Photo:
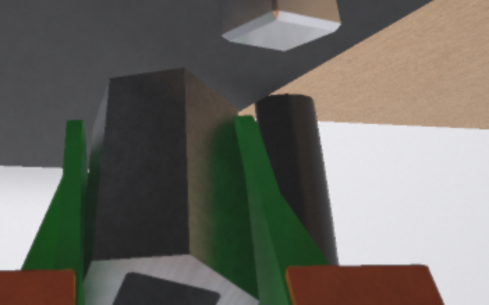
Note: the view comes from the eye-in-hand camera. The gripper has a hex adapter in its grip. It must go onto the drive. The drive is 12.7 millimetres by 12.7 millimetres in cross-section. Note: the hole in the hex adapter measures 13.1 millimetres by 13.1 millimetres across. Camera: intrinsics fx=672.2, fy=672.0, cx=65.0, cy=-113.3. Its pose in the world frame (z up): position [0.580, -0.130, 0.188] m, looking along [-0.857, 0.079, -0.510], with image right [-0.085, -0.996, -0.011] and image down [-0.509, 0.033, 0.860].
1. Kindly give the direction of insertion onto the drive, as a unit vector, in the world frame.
[0.00, 0.00, -1.00]
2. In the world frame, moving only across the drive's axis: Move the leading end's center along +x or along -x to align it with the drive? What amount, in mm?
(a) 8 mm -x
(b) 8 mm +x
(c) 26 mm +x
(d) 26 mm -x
c
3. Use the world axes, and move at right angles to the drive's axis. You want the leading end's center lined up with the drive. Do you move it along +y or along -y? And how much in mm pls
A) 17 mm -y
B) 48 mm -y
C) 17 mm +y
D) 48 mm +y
A
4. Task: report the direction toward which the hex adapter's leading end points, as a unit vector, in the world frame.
[-0.48, -0.08, -0.88]
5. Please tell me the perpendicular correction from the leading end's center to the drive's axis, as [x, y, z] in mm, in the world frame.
[26.5, -16.7, 0.0]
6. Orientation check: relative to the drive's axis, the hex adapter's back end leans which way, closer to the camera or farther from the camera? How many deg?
Closer, 28.9°
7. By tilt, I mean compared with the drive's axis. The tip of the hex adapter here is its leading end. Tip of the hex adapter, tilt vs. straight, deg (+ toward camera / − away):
-28.9°
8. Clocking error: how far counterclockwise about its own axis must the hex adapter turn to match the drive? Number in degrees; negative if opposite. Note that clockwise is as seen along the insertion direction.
-16.1
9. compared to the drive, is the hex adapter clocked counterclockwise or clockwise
counterclockwise
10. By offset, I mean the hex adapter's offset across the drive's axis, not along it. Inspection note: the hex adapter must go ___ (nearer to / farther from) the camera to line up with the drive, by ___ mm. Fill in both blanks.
Nearer to, 24 mm
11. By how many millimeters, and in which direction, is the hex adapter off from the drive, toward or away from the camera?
24 mm away from the camera
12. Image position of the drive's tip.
(280, 36)
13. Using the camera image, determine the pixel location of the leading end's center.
(163, 116)
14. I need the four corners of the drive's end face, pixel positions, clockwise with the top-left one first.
(229, 41), (276, 19), (335, 31), (284, 51)
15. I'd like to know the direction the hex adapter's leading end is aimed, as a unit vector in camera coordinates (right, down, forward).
[0.13, -0.51, 0.85]
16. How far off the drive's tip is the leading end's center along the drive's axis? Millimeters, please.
6 mm
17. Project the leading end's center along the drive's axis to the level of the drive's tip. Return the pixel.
(161, 83)
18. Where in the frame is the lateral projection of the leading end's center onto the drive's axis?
(287, 76)
